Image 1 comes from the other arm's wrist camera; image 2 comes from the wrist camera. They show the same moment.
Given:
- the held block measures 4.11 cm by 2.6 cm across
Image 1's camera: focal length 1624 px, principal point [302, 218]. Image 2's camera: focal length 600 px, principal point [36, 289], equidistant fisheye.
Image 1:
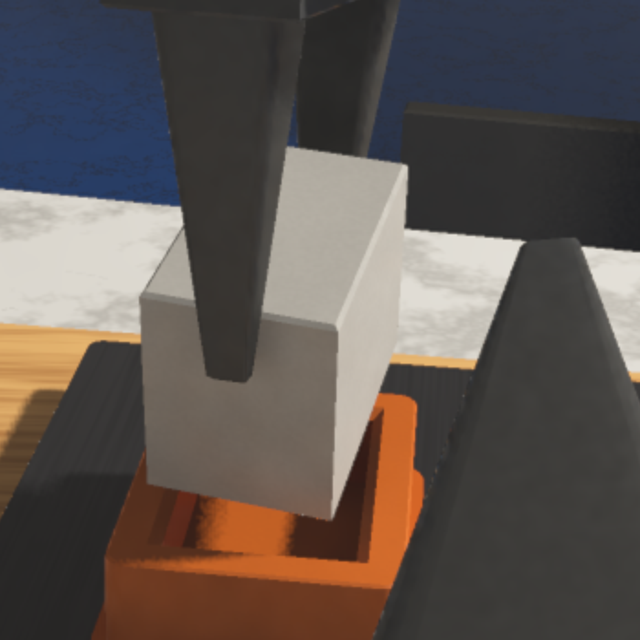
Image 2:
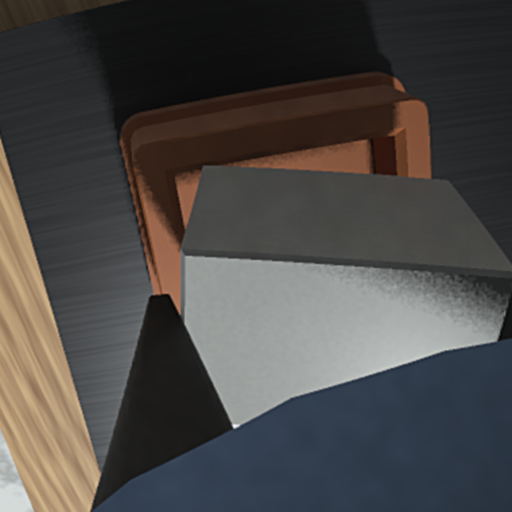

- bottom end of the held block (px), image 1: [279, 411]
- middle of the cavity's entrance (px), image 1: [275, 470]
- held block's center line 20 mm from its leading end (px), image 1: [281, 299]
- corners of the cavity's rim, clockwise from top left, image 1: [206, 397], [373, 411], [356, 555], [160, 538]
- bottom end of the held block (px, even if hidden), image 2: [322, 243]
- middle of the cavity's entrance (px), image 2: [299, 225]
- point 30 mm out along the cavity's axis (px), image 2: [352, 306]
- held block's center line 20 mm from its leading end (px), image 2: [333, 304]
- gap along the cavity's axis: 9 mm
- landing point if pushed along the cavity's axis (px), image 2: [308, 224]
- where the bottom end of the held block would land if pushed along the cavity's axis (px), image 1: [277, 464]
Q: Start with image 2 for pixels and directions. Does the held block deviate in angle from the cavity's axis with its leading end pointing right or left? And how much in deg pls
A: 12° right
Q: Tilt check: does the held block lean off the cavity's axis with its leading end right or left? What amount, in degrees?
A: 12° right
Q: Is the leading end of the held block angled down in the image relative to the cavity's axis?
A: no
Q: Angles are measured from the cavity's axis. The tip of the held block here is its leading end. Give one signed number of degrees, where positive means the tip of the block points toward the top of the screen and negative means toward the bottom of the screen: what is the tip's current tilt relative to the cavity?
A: 3
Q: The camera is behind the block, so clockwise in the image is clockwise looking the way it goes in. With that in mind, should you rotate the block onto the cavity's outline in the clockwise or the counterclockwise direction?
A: Rotate it in the counterclockwise direction.
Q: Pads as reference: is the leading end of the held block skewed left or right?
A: right
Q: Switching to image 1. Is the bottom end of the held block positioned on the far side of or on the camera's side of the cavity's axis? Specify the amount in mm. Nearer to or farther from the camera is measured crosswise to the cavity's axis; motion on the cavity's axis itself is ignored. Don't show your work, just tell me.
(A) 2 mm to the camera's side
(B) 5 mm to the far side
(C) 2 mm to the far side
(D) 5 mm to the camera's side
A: C
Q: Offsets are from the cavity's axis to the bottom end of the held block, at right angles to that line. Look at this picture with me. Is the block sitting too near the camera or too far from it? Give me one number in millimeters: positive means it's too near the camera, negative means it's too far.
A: -2 mm
